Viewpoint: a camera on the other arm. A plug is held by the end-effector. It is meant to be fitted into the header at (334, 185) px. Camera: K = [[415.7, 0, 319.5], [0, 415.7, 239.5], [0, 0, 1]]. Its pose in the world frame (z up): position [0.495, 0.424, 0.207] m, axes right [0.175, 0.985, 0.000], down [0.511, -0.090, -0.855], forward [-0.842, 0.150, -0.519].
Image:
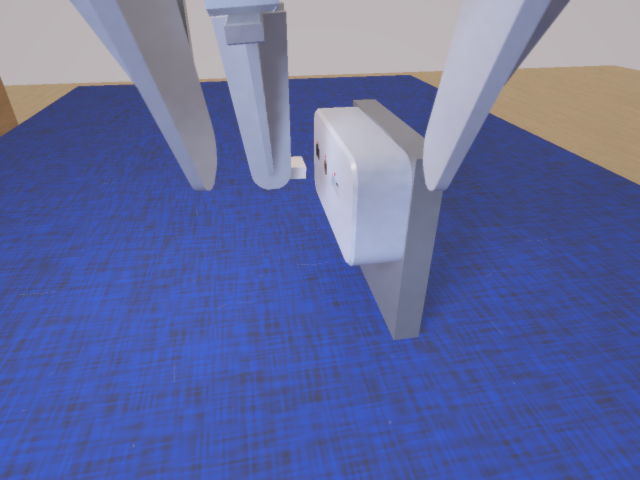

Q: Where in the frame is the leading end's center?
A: [304, 167]
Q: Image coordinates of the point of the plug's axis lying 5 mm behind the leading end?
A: [295, 167]
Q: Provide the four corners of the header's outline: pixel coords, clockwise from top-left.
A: [331, 173], [338, 185], [338, 197], [331, 184]
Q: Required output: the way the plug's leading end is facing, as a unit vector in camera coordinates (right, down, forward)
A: [0.98, -0.05, 0.17]
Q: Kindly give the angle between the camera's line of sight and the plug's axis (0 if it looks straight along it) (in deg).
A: 82 degrees
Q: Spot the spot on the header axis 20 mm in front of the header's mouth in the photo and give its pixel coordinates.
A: [298, 187]
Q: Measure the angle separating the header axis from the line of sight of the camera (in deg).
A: 79 degrees
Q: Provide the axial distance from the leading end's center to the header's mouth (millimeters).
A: 15.0 mm
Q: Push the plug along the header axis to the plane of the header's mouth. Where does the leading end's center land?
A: [330, 165]
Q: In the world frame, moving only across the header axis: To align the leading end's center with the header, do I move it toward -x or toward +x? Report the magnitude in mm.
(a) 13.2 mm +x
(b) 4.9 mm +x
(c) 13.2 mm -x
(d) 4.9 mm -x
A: a
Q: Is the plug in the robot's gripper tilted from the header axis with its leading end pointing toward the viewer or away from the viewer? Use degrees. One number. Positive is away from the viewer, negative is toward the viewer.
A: 1
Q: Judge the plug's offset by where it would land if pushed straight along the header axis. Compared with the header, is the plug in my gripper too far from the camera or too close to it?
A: It's too far from the camera.
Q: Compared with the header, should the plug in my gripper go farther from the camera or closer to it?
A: It should go closer to the camera.
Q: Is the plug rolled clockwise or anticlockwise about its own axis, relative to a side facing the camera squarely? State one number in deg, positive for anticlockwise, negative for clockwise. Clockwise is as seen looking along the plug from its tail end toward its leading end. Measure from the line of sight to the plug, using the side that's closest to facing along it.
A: -21
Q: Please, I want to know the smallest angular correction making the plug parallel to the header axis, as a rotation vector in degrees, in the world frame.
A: [2, 0, 0]
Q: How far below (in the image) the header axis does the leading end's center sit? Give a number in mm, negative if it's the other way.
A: -10.9
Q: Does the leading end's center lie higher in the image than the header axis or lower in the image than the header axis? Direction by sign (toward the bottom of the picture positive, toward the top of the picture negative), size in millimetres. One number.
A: -10.9
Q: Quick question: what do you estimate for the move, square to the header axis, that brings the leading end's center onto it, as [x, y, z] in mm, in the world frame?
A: [13.2, 0.0, -6.3]
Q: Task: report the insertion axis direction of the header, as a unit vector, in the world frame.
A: [0.00, 1.00, 0.00]
